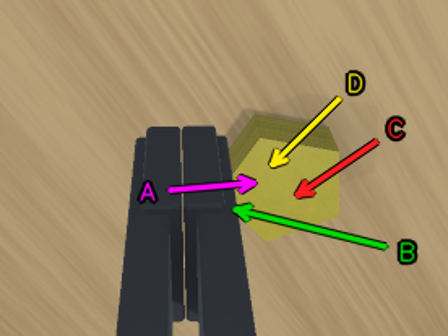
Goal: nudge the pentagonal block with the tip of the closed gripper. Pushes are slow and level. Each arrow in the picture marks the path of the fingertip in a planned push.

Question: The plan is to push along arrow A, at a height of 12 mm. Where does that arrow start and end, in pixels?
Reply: From (170, 190) to (253, 183)

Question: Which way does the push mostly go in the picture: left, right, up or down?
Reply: right

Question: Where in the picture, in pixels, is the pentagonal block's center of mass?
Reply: (280, 176)

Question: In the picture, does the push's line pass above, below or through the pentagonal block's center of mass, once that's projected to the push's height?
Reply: Through it

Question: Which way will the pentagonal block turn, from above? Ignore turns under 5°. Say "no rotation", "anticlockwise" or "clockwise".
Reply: no rotation
